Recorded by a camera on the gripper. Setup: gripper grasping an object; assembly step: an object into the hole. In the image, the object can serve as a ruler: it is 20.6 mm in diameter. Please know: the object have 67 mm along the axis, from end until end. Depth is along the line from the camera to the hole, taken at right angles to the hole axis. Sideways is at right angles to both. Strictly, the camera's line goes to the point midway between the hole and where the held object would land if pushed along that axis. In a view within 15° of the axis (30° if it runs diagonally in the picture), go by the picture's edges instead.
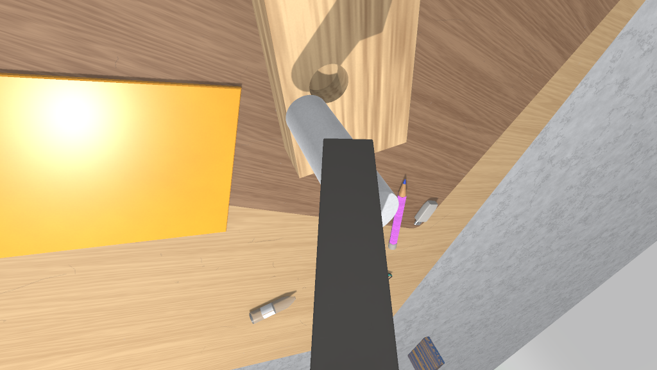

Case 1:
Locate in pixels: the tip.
(306, 115)
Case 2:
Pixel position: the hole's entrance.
(329, 84)
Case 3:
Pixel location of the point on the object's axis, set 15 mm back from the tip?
(318, 132)
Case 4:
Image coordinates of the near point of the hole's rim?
(319, 68)
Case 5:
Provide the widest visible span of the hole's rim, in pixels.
43 px
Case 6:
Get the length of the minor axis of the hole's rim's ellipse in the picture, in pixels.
35 px
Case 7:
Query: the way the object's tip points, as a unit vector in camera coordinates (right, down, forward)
[-0.37, -0.64, 0.68]
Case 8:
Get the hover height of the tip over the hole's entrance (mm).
19 mm
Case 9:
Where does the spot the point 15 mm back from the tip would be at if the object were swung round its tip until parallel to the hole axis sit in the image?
(318, 132)
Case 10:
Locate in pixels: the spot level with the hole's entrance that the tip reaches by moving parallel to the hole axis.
(294, 95)
